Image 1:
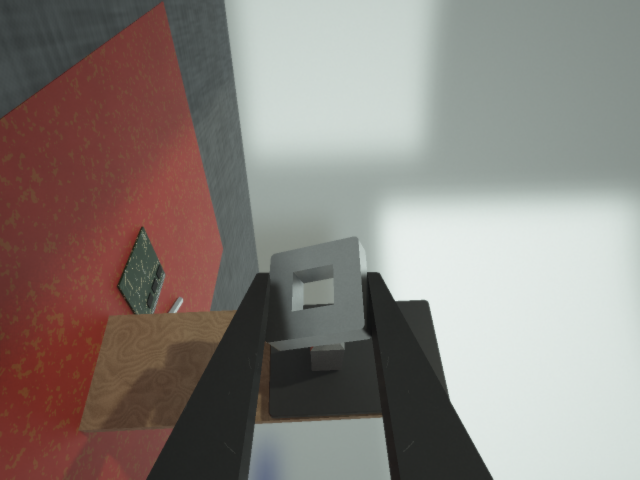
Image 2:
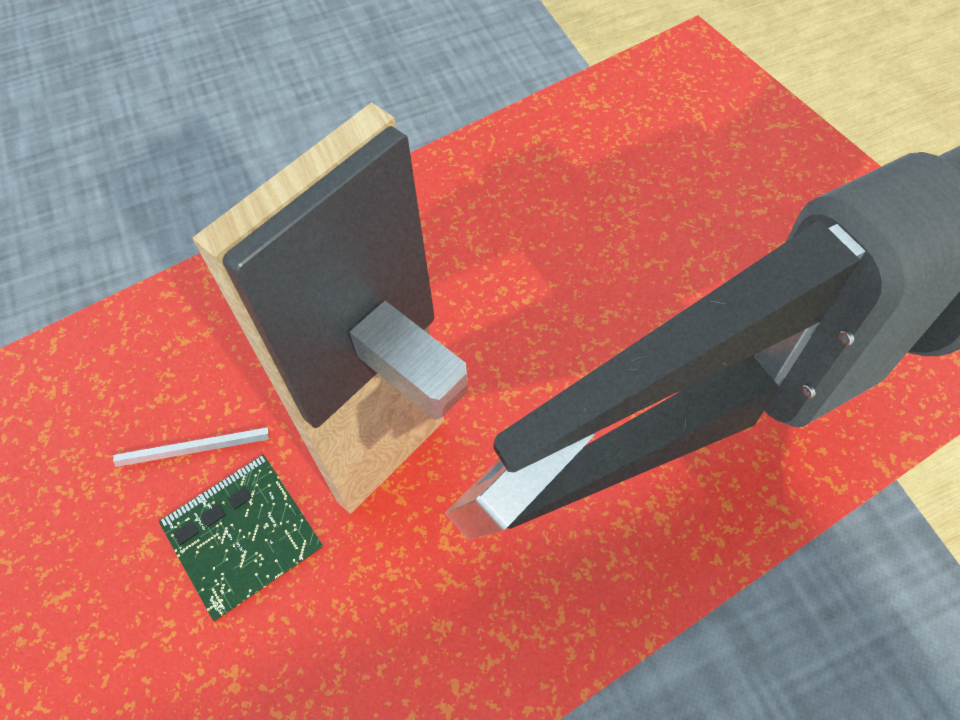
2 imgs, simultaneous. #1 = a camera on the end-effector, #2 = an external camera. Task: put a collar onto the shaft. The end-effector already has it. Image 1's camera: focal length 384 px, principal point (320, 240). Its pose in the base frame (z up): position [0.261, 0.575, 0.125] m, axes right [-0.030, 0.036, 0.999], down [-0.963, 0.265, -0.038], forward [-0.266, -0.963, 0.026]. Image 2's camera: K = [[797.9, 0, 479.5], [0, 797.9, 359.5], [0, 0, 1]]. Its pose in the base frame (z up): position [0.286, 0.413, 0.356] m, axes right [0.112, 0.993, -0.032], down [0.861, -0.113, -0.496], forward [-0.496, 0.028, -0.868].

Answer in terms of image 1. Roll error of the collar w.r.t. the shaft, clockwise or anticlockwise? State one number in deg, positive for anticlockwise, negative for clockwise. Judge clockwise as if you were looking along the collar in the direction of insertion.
-2.2

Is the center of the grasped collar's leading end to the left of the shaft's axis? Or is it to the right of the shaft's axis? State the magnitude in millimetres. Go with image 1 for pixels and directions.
Left, 2.3 mm

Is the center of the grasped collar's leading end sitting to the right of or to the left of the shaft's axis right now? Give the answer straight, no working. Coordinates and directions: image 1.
Left

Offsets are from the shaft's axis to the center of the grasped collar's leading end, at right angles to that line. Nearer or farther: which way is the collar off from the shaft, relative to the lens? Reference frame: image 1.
Farther

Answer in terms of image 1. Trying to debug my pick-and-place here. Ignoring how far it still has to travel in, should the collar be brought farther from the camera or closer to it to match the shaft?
Closer
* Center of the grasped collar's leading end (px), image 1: (322, 298)
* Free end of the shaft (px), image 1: (326, 332)
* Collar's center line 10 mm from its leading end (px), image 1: (313, 288)
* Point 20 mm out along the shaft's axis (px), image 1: (327, 316)
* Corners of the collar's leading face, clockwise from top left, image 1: (282, 266), (365, 248), (372, 338), (277, 351)
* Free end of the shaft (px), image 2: (454, 395)
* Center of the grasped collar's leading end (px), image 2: (504, 461)
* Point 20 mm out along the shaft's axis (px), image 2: (501, 433)
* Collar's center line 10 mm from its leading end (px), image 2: (526, 485)
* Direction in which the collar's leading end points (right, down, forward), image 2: [-0.68, -0.73, 0.02]
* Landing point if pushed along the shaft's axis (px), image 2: (442, 410)
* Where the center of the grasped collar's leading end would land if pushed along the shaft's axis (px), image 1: (322, 321)
